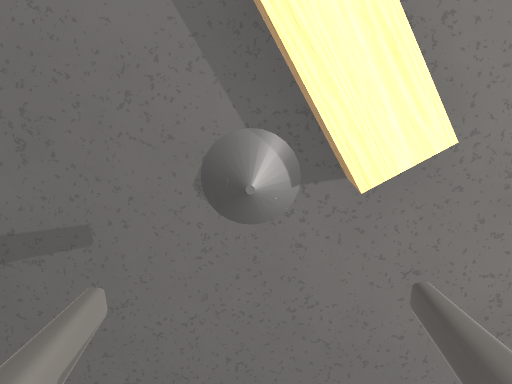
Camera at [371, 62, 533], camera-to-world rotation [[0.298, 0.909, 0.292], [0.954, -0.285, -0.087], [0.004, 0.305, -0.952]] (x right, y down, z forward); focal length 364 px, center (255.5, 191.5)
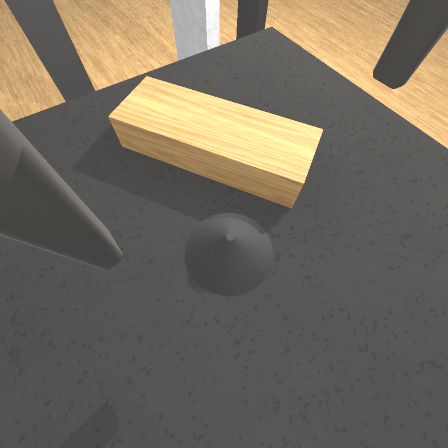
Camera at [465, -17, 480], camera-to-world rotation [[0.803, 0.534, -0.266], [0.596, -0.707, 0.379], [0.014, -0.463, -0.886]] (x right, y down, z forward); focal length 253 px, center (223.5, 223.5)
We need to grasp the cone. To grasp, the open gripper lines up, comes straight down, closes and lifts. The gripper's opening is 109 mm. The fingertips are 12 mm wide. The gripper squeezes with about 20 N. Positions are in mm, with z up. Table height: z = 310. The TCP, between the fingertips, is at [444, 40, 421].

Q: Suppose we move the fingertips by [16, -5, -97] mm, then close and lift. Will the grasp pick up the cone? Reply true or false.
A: false

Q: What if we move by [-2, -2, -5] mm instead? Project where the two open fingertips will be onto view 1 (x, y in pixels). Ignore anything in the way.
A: [105, 288] and [399, 283]

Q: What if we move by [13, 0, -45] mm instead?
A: [153, 267] and [377, 263]

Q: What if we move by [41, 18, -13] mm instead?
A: [197, 351] and [457, 347]

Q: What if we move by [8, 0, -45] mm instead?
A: [149, 258] and [375, 254]

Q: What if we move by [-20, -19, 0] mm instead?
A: [31, 268] and [345, 263]

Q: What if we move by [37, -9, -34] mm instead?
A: [147, 327] and [376, 323]

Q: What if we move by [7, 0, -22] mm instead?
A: [132, 283] and [392, 278]
